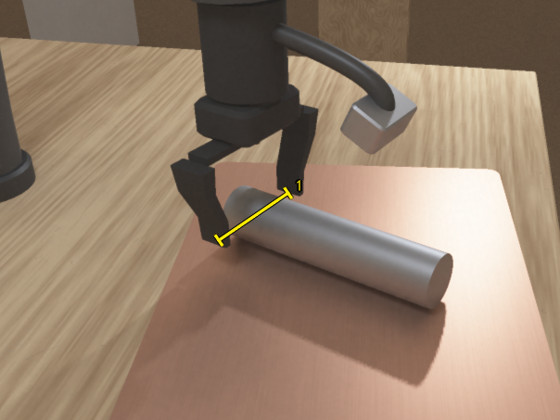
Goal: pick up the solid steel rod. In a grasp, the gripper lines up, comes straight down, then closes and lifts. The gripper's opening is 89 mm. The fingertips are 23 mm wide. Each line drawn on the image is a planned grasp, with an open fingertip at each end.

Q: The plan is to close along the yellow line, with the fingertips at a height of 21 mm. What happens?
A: It swings in the fingers, since they grip too far from its center of mass.
